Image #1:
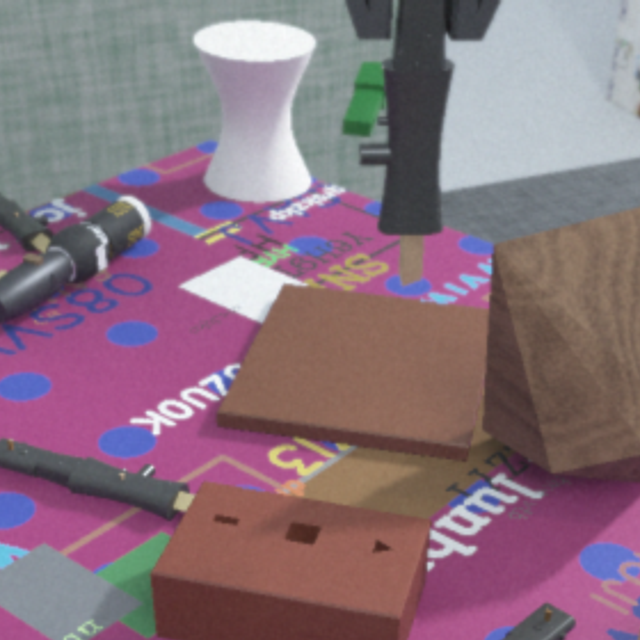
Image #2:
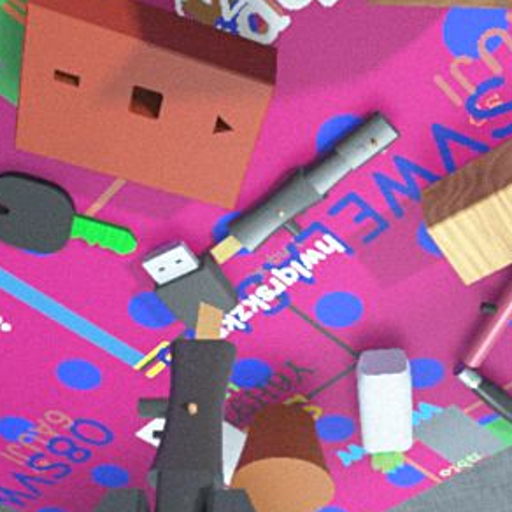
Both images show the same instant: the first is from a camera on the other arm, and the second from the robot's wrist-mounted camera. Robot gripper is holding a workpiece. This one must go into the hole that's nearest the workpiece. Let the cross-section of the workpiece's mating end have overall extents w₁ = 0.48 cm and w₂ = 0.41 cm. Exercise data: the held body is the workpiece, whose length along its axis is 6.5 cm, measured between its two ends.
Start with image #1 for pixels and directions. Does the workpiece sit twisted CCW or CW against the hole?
It sits twisted 19.3° CCW.
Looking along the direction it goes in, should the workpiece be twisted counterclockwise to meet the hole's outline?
No.
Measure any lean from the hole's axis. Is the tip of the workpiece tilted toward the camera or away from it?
away
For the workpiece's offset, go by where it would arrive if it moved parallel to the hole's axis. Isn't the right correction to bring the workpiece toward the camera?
No
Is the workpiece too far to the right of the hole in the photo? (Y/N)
Y
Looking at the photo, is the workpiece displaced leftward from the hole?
No
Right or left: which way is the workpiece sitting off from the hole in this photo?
right
